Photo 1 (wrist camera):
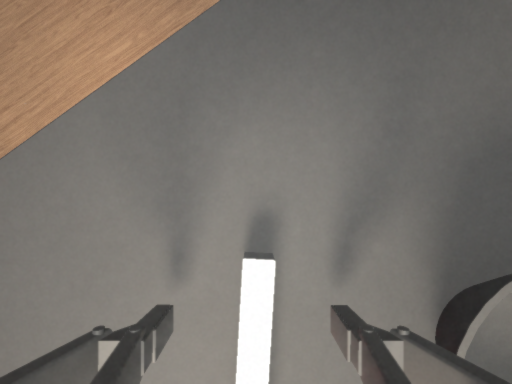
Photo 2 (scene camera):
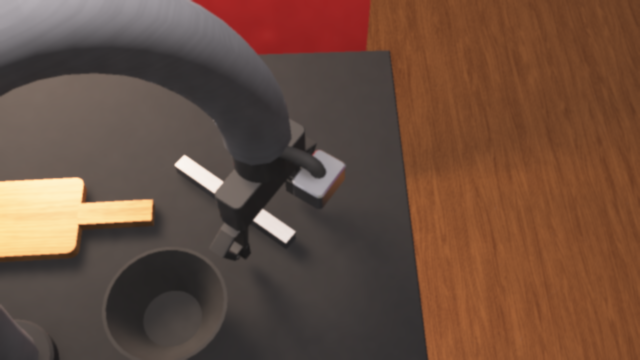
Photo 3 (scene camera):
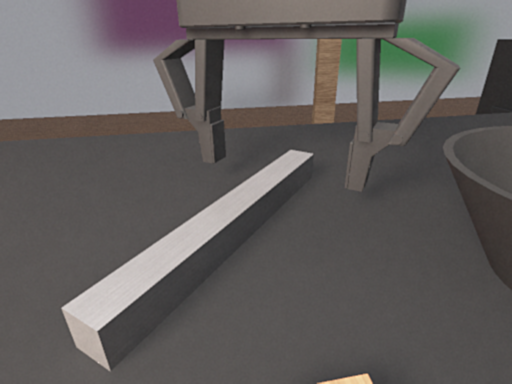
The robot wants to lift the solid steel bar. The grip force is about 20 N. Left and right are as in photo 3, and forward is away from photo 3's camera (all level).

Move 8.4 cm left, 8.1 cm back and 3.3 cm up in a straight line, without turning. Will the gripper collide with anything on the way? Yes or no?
No
